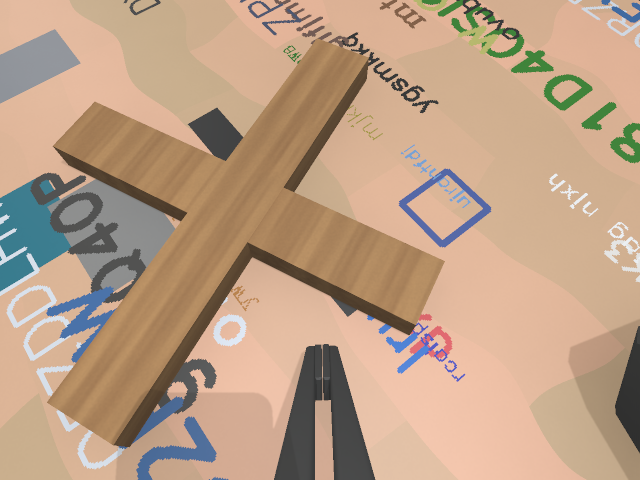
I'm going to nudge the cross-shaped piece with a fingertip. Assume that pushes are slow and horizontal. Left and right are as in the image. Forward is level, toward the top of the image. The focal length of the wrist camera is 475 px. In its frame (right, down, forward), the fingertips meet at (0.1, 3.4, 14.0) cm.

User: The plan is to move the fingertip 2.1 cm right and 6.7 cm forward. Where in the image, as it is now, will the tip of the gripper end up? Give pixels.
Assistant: (382, 164)

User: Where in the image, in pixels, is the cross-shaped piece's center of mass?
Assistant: (238, 208)

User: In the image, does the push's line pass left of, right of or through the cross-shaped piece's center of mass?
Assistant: Right of it

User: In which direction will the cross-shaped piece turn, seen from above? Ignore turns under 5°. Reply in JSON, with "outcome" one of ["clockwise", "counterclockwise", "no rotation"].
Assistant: {"outcome": "counterclockwise"}

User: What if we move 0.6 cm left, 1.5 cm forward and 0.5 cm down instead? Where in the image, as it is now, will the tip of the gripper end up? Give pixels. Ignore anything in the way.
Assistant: (302, 309)
